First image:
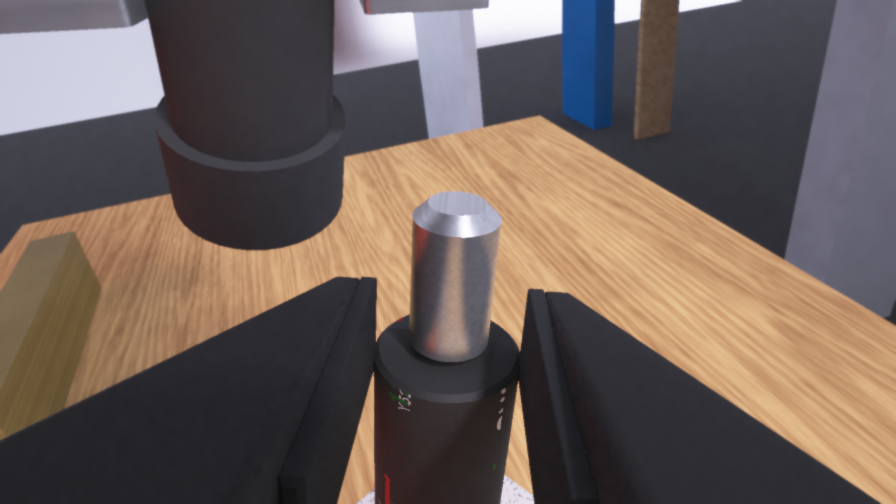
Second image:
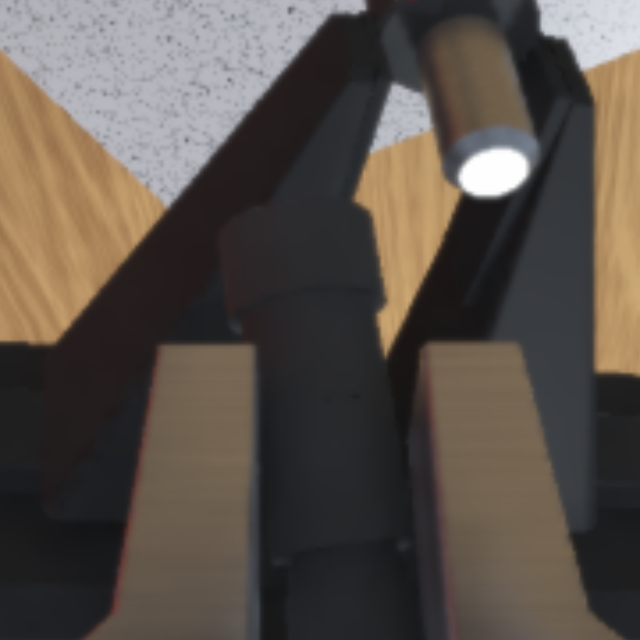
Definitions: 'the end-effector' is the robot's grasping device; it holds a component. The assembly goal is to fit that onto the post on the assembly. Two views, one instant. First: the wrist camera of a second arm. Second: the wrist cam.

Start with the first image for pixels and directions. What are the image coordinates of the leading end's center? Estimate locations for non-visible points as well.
[261, 195]
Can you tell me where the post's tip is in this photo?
[458, 202]
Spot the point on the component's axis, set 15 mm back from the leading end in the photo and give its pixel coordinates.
[245, 27]
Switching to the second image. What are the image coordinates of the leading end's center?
[294, 226]
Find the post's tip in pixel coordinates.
[493, 173]
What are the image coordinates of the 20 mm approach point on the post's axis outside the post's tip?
[543, 361]
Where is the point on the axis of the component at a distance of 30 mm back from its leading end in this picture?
[346, 572]
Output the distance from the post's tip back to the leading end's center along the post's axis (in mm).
2.4 mm
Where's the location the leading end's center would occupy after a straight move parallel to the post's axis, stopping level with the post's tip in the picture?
[292, 206]
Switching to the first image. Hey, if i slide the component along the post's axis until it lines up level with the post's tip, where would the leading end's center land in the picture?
[263, 219]
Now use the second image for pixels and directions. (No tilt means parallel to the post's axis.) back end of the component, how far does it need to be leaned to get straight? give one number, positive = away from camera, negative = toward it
-18°
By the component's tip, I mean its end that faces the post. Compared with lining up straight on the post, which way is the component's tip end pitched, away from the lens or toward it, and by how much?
Toward the lens, 18°
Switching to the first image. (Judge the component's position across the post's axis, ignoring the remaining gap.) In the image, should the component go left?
No
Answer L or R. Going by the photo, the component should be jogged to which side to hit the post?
R
